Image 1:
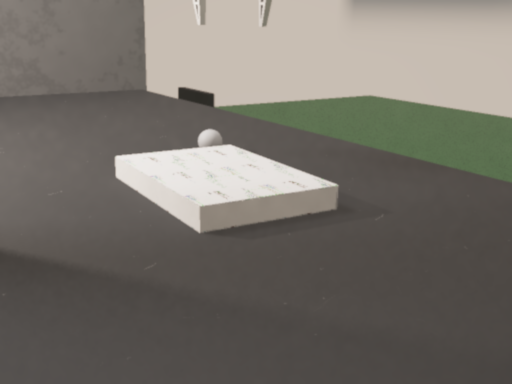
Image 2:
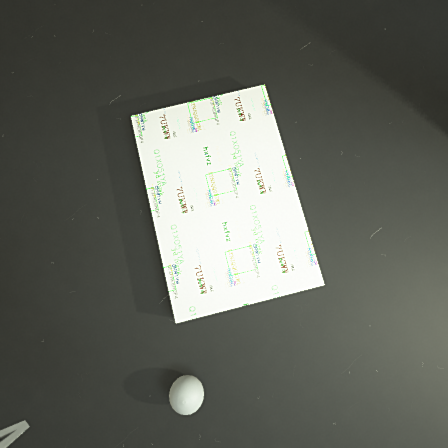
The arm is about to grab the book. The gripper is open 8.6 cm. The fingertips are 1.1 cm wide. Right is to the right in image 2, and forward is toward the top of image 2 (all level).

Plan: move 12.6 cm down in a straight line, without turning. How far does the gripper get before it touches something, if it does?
All the way
